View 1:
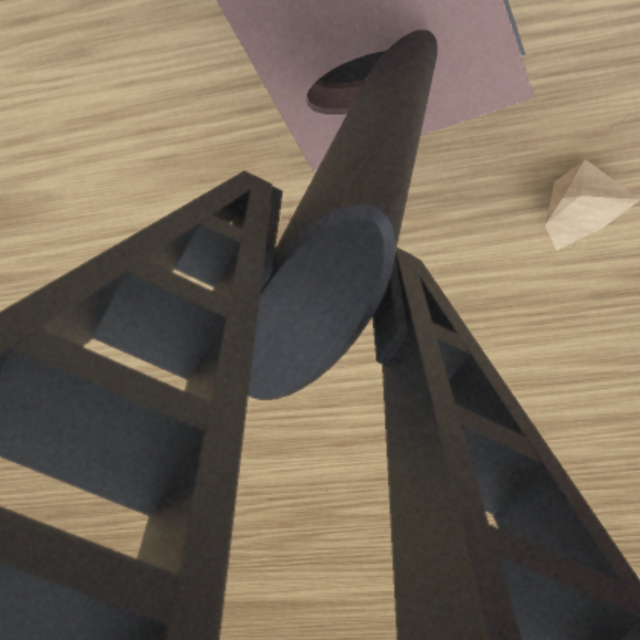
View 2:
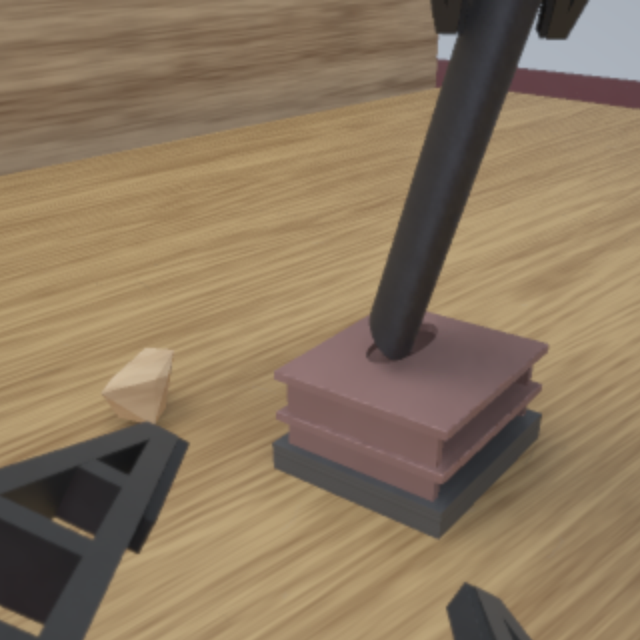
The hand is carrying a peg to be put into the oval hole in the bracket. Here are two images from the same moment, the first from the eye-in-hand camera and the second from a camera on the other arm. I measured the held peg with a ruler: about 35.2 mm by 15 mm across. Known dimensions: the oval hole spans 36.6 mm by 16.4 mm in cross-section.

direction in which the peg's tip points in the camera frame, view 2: [-0.21, 0.69, 0.69]
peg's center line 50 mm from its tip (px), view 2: (441, 183)
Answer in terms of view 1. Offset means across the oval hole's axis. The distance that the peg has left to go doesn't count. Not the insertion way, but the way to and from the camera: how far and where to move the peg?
2.9 mm farther from the camera
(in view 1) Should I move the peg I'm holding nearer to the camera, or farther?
I should move it farther.
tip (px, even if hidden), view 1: (393, 86)
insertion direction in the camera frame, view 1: [0.07, -0.61, 0.79]
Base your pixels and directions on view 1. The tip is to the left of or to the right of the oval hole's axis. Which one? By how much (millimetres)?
right, 7.4 mm
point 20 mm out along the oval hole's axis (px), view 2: (405, 284)
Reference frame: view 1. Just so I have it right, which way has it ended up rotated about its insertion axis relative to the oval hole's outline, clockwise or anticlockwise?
Anticlockwise
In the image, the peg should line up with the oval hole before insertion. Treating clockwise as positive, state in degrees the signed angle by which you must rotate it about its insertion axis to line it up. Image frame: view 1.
+37°
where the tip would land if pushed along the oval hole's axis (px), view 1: (393, 73)
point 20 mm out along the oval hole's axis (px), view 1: (365, 122)
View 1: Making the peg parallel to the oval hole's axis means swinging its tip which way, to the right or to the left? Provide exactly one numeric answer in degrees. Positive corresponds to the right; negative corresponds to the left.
-7
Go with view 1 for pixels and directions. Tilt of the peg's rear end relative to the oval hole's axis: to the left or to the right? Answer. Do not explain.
left
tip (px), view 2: (390, 330)
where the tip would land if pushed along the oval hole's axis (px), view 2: (389, 350)
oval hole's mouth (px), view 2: (402, 342)
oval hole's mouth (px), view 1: (366, 83)
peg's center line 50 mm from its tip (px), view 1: (369, 150)
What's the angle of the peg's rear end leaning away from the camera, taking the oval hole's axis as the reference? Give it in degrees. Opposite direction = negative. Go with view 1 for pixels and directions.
-15
